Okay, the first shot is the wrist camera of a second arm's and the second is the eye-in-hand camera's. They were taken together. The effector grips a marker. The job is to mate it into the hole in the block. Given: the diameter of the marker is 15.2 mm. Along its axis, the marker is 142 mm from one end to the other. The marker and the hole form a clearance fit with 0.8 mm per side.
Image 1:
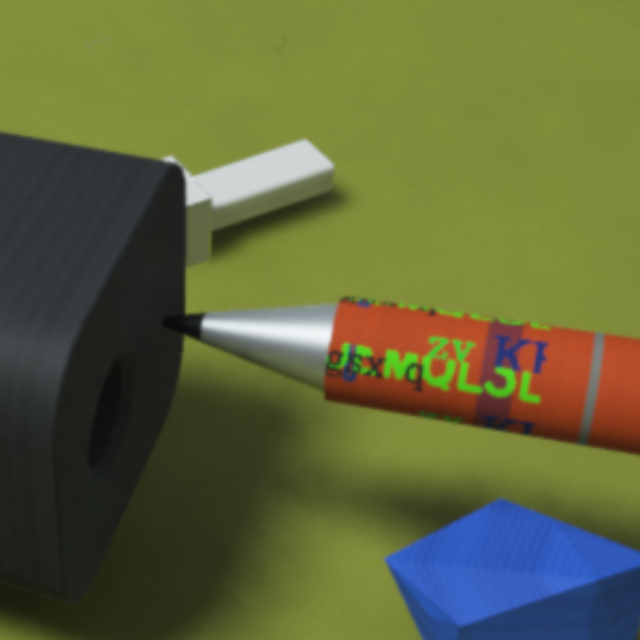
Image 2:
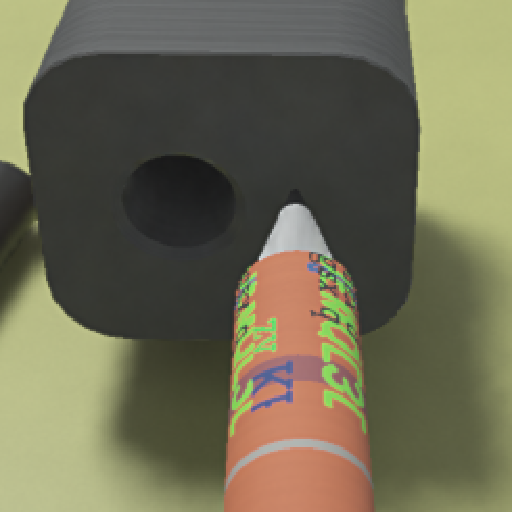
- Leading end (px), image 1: [163, 321]
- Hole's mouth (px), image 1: [112, 415]
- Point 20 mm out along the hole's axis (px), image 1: [250, 450]
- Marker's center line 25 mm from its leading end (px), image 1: [334, 348]
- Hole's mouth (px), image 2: [178, 208]
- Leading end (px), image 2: [295, 194]
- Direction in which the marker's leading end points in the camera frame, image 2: [-0.06, -0.49, 0.87]
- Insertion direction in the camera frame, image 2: [-0.02, -0.53, 0.85]
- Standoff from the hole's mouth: 2 mm
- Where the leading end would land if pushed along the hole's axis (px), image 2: [295, 186]
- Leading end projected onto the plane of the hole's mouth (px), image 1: [151, 318]
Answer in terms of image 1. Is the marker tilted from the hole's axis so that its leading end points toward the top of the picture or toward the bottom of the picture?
Down
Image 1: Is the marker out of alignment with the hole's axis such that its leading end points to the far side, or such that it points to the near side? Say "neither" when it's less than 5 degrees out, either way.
neither
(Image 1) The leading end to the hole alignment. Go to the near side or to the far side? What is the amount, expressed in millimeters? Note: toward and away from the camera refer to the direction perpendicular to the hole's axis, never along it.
9 mm to the near side
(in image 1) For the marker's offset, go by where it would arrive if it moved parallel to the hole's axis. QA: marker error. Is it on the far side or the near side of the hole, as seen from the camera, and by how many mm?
Far side, 9 mm
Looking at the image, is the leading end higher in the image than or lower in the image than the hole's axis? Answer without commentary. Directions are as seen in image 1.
Higher
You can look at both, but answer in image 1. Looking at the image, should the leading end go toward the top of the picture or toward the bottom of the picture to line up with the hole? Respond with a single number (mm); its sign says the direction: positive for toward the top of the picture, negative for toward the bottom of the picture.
-15
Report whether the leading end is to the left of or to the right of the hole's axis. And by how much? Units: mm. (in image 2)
17 mm right
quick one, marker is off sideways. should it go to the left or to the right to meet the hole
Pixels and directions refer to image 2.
to the left
